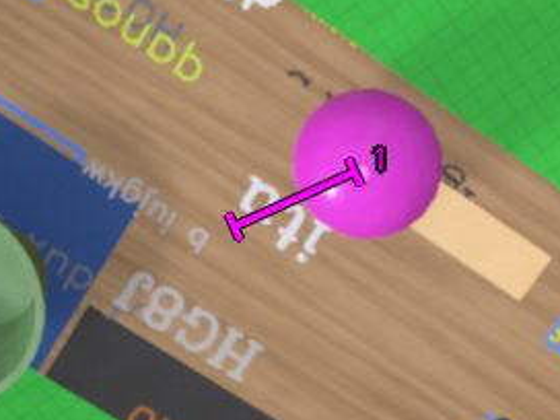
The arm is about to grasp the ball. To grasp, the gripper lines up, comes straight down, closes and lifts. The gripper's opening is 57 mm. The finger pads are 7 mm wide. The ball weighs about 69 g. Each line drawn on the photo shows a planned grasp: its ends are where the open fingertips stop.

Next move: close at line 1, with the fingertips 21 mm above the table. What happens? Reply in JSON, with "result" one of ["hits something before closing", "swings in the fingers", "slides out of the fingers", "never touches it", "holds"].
{"result": "hits something before closing"}
